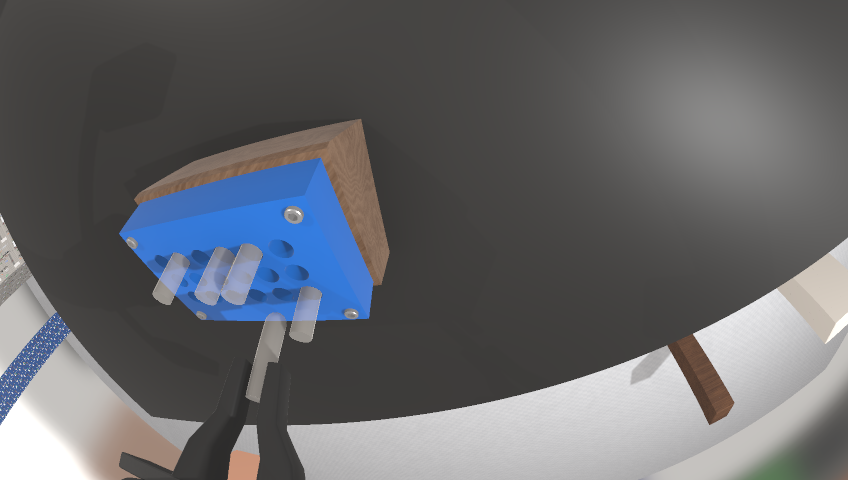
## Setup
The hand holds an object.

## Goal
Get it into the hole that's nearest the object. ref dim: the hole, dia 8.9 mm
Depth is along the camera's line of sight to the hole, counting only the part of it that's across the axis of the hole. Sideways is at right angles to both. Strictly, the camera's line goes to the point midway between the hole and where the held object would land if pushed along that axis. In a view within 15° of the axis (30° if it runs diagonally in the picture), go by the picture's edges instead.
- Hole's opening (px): [283, 294]
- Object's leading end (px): [278, 314]
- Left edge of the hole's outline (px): [272, 290]
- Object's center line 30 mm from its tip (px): [259, 391]
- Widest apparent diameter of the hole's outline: 23 px
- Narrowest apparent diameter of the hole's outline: 11 px
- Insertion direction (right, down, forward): [0.01, -0.73, 0.69]
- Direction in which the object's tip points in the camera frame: [0.01, -0.73, 0.69]
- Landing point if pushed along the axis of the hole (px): [284, 293]
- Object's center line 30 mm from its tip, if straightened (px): [259, 391]
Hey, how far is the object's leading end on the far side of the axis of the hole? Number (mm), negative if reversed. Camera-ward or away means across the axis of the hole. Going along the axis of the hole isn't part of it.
-0.8
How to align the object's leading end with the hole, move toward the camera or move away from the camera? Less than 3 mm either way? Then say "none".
none
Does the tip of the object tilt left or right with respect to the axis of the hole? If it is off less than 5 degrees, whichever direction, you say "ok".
ok
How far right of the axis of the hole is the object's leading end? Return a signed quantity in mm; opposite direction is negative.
+0.4
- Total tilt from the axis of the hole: 0 degrees
